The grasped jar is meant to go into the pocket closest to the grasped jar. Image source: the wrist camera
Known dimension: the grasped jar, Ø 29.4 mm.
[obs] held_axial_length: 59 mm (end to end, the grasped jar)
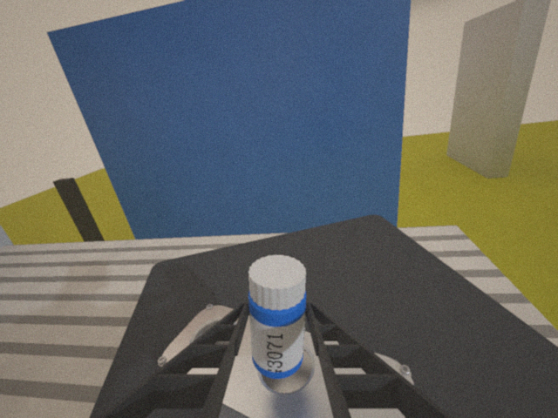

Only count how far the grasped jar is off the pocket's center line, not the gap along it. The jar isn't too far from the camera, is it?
No, it isn't.

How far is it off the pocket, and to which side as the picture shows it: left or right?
4 mm to the left

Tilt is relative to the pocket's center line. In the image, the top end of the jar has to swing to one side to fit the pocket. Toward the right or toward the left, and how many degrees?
Toward the left, 8°

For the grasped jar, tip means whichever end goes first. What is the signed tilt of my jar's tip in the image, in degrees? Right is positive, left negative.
-8°

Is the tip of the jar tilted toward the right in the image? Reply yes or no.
no
